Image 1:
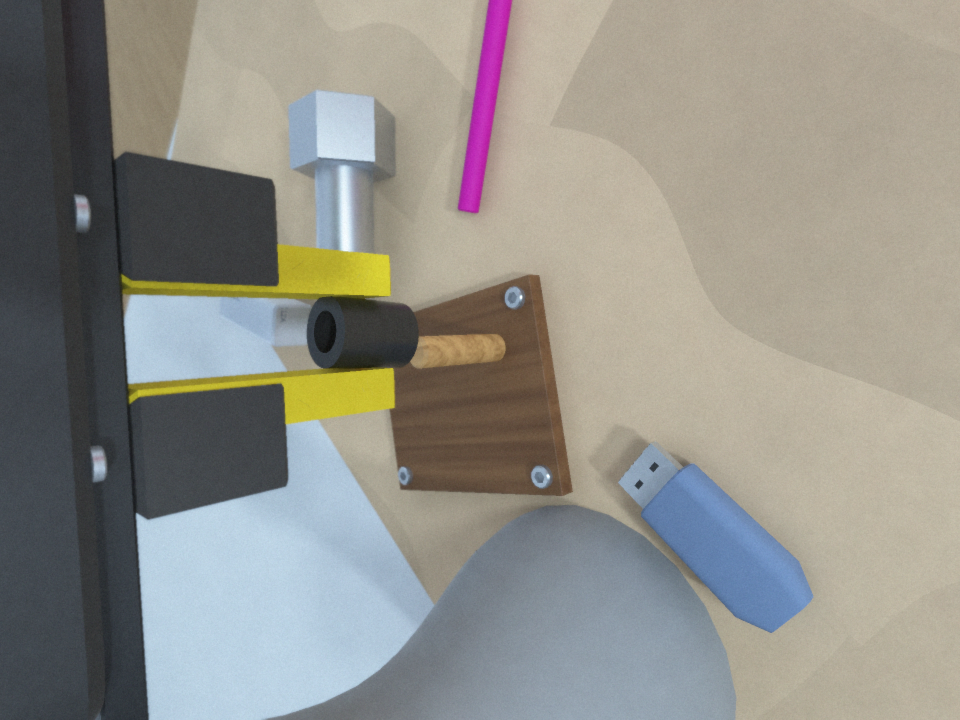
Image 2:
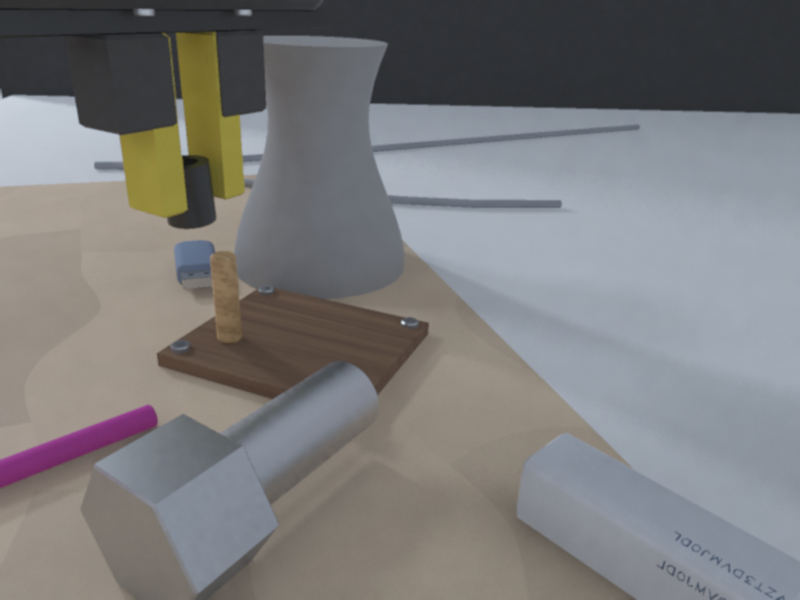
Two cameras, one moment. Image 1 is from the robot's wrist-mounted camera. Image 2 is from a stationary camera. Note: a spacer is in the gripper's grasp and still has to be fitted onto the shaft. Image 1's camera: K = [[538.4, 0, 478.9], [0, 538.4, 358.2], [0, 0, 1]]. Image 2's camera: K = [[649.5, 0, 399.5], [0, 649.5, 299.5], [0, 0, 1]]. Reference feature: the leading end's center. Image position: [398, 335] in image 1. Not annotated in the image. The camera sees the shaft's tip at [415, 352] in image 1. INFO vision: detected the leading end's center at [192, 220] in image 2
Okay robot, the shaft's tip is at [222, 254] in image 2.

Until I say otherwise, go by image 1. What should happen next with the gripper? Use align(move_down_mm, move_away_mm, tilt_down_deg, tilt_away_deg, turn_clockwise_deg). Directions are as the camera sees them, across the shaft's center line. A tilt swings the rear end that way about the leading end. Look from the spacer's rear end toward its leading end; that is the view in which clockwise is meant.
align(4.4, 7.7, 4, 0, 0)
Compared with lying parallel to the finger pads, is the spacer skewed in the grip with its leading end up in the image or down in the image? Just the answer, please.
down
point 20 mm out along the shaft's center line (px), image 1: [347, 357]
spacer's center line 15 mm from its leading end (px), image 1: [341, 332]
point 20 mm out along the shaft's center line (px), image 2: [218, 194]
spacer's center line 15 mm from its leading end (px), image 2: [185, 174]
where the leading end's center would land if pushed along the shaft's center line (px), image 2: [195, 253]
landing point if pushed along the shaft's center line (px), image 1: [434, 334]
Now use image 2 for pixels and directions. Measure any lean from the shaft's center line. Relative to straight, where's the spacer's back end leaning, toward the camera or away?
It's leaning toward the camera.
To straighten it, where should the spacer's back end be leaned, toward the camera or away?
It should be leaned away from the camera.
